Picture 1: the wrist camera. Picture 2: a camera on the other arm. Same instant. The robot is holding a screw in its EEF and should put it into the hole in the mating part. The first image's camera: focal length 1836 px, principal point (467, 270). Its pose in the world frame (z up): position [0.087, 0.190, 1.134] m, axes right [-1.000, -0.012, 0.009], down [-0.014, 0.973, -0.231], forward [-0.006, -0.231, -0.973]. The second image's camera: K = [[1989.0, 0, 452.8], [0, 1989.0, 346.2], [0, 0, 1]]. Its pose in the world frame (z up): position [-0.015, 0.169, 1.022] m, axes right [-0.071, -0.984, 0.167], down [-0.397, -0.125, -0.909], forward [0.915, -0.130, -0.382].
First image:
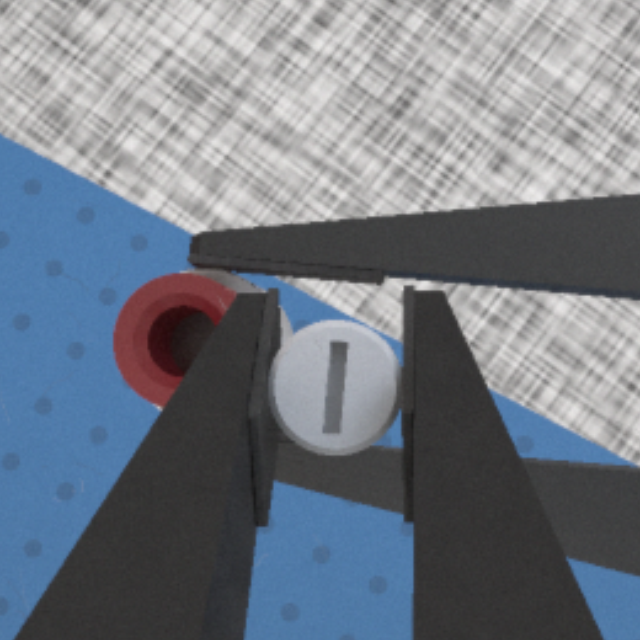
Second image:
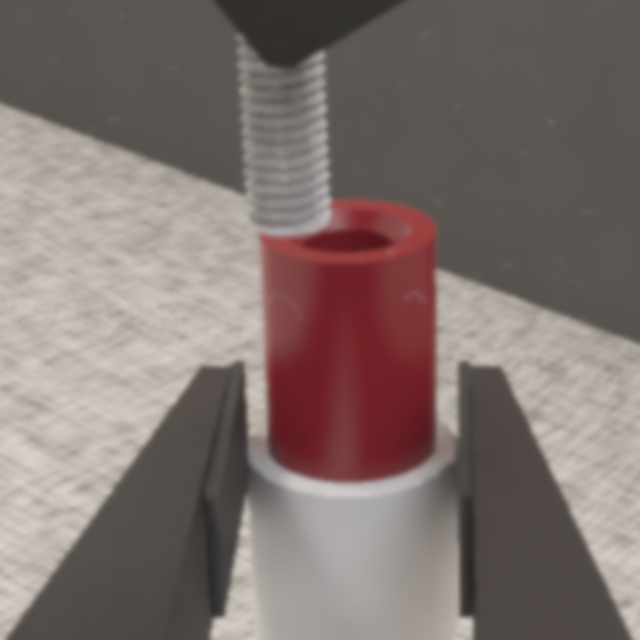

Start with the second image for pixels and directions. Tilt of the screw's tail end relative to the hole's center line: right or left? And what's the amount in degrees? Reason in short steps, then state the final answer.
Leading end at (288, 222)
10 mm back along its center line: (281, 56)
If it were straight, that would be at (282, 56)
The difference has a component of 1.7 px left
At about 17.73 px/mm, that's 1.7 / 17.73 = 0.1 mm
Its tail end leans asin(0.1 / 10) = 1° that way, so its leading end points right
Final answer: left, 1°
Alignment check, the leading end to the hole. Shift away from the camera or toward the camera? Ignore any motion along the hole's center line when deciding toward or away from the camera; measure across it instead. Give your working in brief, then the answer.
Leading end at (288, 222), hole at (347, 230)
Gap along the axis ≈ 6.3 mm
Pushed straight in, it lands at (292, 320)
Its miss has a component of 88.6 px toward the camera
Scale that way ≈ 5.88 px/mm
Offset = 88.6 / 5.88 = 15.1 mm
Final answer: away
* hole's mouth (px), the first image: (181, 341)
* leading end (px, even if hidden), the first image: (350, 385)
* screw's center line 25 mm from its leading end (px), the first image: (335, 387)
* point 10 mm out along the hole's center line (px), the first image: (164, 337)
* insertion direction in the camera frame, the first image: [-0.02, 0.06, 1.00]
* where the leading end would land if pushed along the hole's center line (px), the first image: (354, 385)
